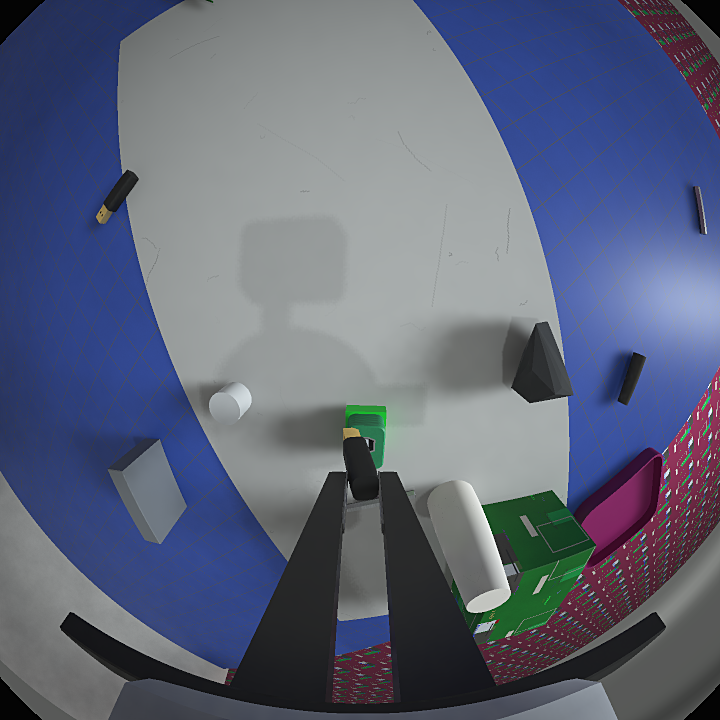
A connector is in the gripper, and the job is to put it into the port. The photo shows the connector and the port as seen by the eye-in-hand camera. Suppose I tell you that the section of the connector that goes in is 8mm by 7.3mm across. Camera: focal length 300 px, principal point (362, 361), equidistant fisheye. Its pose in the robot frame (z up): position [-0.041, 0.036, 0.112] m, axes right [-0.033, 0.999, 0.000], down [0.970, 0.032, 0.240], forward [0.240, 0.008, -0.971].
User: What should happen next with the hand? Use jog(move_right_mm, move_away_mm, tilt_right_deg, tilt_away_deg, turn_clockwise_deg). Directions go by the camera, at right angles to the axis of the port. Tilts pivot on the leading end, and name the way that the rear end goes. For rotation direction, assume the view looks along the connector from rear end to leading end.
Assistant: jog(7.8, 11.5, -10, -1, 2)

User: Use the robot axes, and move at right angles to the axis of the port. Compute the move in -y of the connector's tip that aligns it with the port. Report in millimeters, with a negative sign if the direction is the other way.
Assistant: -7.9

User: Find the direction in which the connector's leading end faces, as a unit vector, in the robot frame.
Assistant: [-0.01, -0.17, -0.99]

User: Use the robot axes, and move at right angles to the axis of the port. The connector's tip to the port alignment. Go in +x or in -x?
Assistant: +x

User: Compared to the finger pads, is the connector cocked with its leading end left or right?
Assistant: left

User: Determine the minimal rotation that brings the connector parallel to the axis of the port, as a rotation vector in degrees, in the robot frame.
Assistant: [10, -1, 0]
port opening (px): (366, 445)
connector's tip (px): (350, 434)
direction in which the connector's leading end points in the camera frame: [-0.17, -0.25, 0.95]
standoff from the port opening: 10.5 mm
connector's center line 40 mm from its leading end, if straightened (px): (346, 486)
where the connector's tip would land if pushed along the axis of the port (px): (351, 425)
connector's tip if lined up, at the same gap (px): (366, 455)
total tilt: 10 degrees
